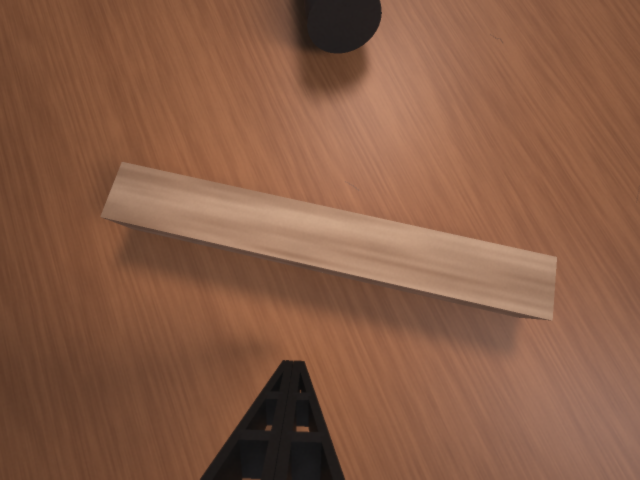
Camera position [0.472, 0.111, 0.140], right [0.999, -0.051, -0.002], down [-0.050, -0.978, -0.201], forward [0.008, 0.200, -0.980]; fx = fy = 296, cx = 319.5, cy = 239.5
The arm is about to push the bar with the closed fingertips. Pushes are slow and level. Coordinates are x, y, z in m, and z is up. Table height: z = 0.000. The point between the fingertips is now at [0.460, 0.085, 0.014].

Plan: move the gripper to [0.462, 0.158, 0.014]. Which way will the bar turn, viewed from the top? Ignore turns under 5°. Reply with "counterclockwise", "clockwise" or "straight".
clockwise

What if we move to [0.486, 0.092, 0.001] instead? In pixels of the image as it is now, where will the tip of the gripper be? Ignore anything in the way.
[352, 343]
